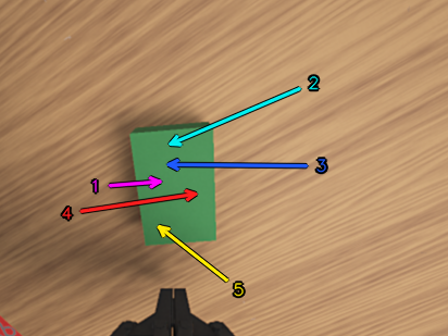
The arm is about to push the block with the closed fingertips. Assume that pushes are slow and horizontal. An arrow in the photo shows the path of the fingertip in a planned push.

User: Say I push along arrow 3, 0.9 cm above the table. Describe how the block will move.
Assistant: It slides, and turns counterclockwise by about 35° (seen from above).
